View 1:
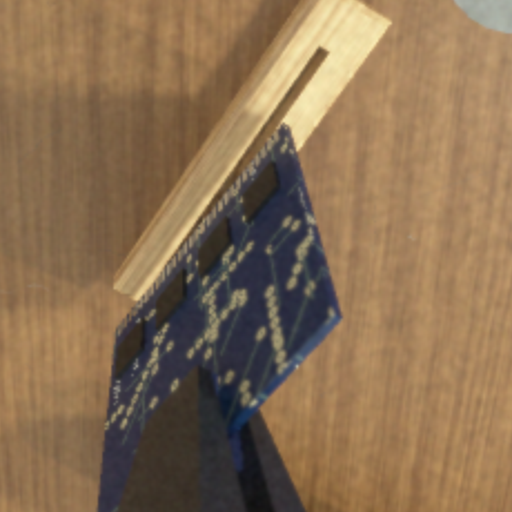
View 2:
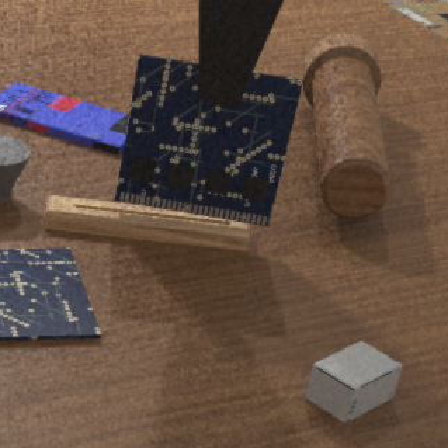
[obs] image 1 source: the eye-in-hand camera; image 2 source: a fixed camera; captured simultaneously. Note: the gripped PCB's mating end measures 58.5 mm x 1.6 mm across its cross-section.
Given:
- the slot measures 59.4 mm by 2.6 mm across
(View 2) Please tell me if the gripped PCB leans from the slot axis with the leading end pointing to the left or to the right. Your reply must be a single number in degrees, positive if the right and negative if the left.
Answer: -2

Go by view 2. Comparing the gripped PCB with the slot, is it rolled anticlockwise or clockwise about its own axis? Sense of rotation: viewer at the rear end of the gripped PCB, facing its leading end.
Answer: clockwise

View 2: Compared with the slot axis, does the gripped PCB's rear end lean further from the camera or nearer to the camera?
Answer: further
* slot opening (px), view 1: (238, 171)
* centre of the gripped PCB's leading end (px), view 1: (197, 233)
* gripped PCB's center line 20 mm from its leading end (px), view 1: (200, 294)
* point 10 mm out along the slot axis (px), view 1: (240, 195)
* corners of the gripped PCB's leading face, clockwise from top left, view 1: (280, 125), (286, 129), (124, 328), (117, 325)
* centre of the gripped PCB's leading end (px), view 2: (191, 213)
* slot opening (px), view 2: (151, 214)
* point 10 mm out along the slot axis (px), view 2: (155, 190)
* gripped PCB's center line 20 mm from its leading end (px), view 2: (201, 163)
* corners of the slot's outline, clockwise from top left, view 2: (74, 204), (229, 221), (230, 224), (73, 207)
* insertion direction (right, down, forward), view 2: [-0.05, 0.80, 0.60]
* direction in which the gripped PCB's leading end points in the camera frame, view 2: [-0.10, 0.83, 0.55]
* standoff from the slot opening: 0.0027 m
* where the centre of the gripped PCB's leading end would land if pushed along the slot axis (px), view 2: (190, 219)
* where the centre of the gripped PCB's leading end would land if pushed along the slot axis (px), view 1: (197, 226)

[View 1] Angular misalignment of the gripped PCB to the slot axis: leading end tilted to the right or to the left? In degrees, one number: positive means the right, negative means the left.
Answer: -1
